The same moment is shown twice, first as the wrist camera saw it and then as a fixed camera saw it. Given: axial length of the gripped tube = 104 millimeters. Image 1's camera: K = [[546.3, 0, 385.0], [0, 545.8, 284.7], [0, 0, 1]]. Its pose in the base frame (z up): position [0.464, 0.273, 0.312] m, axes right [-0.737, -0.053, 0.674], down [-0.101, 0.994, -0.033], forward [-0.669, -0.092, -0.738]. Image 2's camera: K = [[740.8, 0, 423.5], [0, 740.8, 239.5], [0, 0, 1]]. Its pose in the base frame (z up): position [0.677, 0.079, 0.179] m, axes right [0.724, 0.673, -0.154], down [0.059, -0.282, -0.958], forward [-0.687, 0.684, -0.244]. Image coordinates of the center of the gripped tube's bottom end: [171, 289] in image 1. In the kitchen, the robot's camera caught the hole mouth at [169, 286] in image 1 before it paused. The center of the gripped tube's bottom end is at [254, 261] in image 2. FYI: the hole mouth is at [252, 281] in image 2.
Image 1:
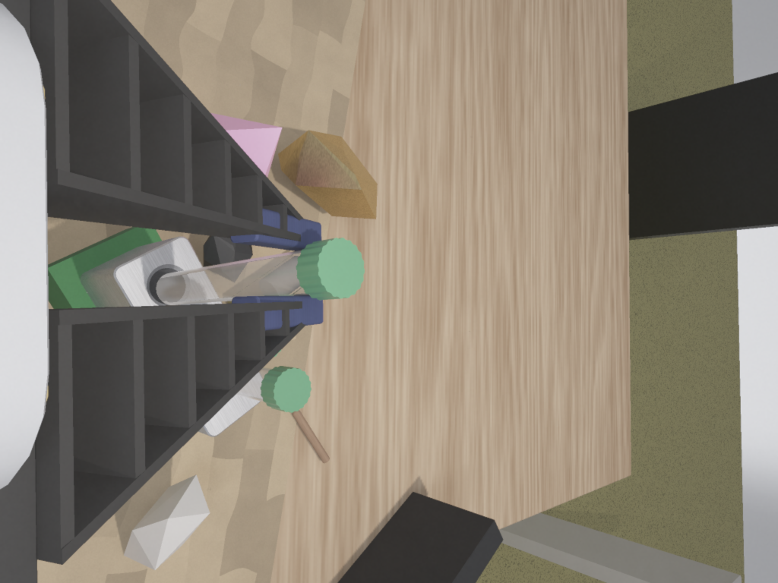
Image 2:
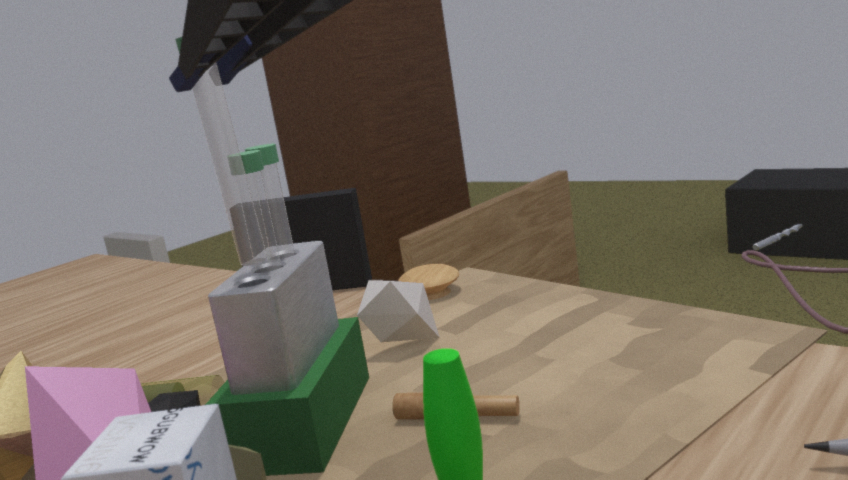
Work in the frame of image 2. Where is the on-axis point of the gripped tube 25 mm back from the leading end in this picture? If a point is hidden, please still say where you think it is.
[240, 210]
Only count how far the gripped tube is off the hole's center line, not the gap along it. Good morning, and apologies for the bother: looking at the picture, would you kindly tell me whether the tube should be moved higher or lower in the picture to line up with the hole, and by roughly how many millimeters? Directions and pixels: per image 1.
Higher, by 1 mm
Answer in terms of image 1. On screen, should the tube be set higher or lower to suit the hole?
higher
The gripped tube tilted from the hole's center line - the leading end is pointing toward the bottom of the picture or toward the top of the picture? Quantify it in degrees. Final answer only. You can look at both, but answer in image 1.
1° down
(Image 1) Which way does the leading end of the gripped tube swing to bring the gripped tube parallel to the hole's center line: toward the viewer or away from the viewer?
Away
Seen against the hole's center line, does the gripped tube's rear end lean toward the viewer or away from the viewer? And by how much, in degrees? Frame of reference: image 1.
2° away
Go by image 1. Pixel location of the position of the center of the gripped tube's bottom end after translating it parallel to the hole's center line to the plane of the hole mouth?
[162, 289]
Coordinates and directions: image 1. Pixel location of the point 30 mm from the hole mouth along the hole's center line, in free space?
[200, 283]
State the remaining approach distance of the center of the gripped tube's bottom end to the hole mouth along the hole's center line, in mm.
9 mm
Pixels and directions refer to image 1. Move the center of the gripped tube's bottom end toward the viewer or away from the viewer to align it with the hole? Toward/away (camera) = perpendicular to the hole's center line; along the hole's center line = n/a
Away
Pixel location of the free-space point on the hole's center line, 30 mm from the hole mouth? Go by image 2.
[238, 219]
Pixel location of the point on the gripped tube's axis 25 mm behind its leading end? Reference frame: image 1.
[200, 285]
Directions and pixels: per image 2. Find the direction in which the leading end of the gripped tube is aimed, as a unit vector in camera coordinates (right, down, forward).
[0.20, 0.95, 0.24]
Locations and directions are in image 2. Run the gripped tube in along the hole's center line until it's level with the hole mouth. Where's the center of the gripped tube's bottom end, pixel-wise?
[258, 280]
